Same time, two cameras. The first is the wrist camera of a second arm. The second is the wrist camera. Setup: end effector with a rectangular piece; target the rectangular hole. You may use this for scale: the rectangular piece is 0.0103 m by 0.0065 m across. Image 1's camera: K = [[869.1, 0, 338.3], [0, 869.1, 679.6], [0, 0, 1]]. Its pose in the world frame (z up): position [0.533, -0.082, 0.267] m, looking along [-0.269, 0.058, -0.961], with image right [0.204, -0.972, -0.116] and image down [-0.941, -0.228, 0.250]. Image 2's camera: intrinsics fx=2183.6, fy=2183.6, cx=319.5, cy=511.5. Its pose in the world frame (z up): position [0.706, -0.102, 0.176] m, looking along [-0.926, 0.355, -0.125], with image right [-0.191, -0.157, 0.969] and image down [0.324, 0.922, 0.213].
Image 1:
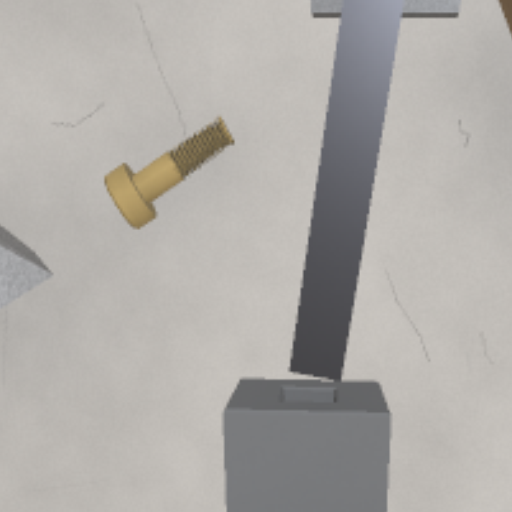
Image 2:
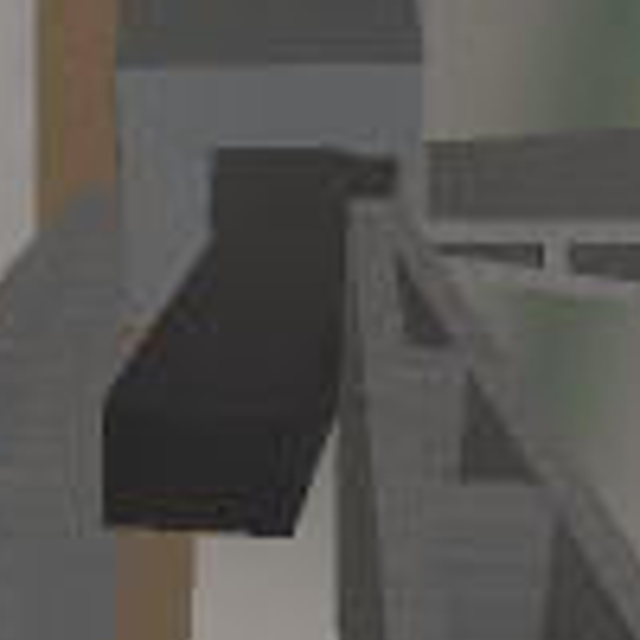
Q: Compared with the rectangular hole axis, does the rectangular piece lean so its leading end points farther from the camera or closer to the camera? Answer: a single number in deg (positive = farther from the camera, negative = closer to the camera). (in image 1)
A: -7
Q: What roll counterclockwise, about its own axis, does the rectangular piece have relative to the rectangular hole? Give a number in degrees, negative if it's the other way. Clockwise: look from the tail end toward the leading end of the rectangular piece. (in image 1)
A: -2
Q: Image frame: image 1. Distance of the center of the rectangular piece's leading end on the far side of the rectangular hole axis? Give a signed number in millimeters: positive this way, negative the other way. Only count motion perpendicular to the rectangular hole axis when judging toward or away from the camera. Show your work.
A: Image 1: leading end at (316, 375), rectangular hole at (308, 393)
Image 2: leading end at (334, 195), rectangular hole at (271, 193)
Let g be the gap along the axis, d the offset away from image 1's camera, and s the offset to the right in image 1
s ≈ 1.0 mm
In image 1 it looks 2.2 mm out along the axis: 0.99 g + 0.17 d = 2.2
In image 2 it looks 4.9 mm across the axis (right is positive): -1.0 d - 0.06 s = 4.9
Solving: g = 3.1 mm, d = -5.0 mm
Answer: -5.0
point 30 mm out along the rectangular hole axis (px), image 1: (310, 134)
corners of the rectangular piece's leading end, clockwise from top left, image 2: (270, 151), (401, 157), (398, 239), (269, 232)
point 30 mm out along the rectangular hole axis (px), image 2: (267, 357)
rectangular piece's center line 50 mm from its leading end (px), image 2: (235, 393)
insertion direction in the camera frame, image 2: [-0.01, -0.50, 0.87]
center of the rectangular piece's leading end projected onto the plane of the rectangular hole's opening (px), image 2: (333, 180)
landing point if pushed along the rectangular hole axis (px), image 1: (315, 400)
